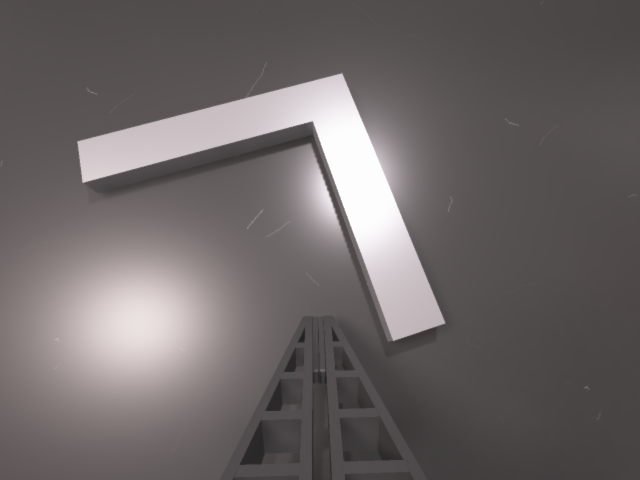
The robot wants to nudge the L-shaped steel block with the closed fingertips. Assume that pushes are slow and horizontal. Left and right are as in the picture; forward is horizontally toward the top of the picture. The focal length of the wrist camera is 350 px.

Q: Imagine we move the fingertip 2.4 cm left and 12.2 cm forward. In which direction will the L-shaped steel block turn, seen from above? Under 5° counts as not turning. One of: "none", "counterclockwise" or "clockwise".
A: none
